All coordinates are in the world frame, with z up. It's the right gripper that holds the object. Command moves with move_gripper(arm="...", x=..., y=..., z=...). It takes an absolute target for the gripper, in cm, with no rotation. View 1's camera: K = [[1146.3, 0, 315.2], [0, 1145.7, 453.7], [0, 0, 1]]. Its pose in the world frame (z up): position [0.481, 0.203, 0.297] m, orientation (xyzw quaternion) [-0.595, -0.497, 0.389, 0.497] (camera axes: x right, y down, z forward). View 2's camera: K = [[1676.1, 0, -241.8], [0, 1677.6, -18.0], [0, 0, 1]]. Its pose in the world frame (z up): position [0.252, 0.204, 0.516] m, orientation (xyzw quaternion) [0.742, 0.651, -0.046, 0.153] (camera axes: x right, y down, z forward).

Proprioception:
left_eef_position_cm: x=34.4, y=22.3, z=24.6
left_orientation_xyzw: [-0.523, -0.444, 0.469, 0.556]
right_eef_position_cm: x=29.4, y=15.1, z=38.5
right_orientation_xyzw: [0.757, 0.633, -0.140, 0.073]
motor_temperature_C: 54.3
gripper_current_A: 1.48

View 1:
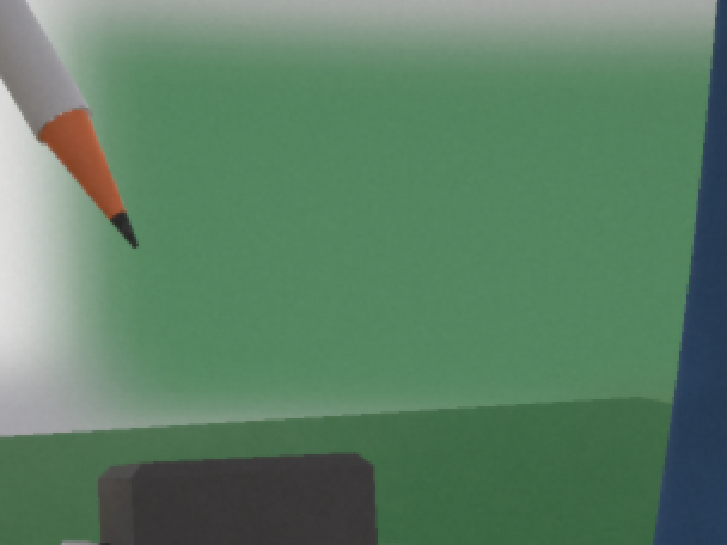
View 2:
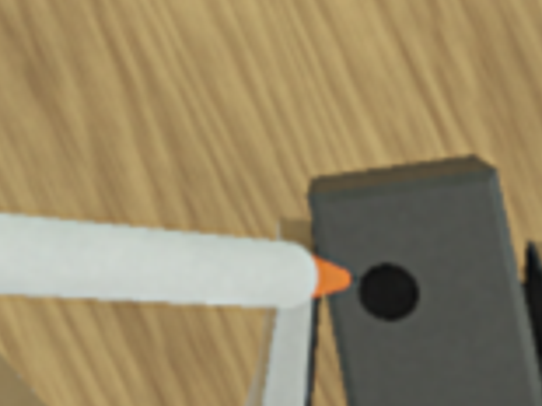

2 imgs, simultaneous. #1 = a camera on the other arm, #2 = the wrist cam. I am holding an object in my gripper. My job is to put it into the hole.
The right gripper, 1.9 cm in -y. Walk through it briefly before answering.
Now at x=29.4, y=15.1, z=38.5
Move by x=0.0, y=-1.9, z=0.0
x: 29.4 + 0.0 = 29.4
y: 15.1 - 1.9 = 13.2
z: 38.5 + 0.0 = 38.5
So: move_gripper(arm="right", x=29.4, y=13.2, z=38.5)
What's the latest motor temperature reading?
54.3 C
